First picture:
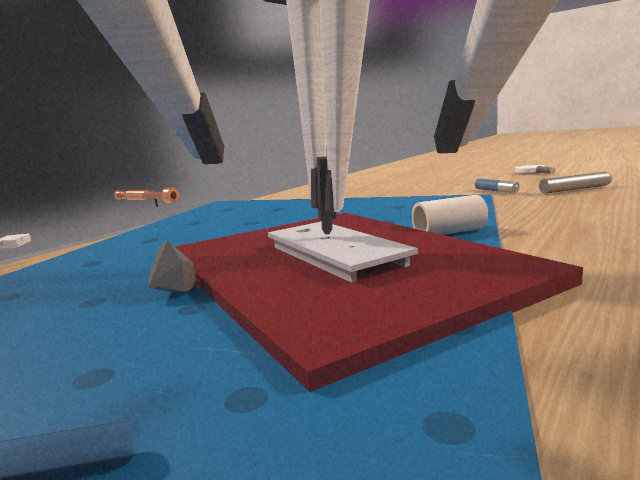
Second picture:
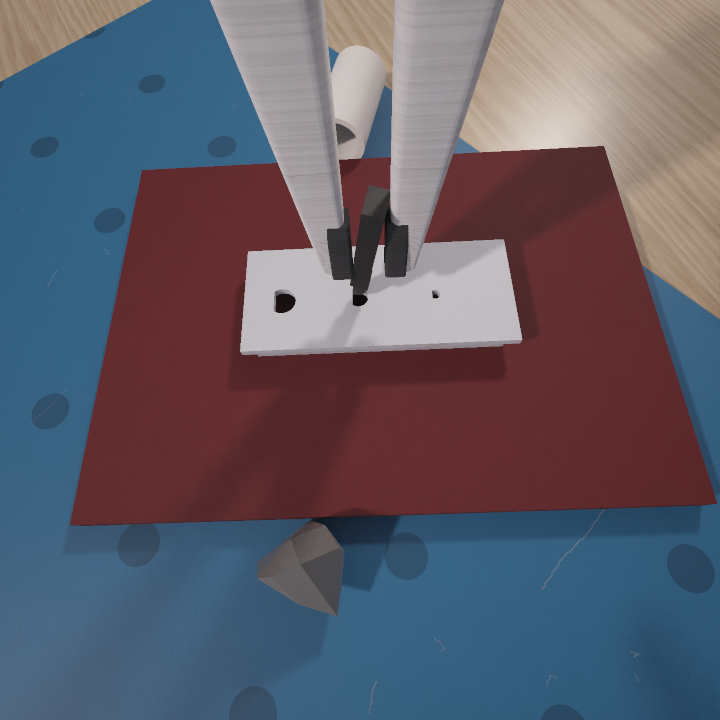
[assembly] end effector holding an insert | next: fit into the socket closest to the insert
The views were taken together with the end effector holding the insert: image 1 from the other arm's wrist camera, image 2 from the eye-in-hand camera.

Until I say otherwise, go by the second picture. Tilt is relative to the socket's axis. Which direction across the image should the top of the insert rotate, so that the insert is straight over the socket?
Left
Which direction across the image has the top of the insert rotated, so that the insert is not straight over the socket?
Right
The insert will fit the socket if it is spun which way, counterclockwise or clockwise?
counterclockwise
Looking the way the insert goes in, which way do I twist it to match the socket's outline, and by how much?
Counterclockwise, 14.0°
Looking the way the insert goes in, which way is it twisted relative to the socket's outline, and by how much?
Clockwise, 14.0°
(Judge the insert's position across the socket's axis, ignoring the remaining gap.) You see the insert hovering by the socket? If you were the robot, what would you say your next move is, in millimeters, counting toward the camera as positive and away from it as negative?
+1 mm
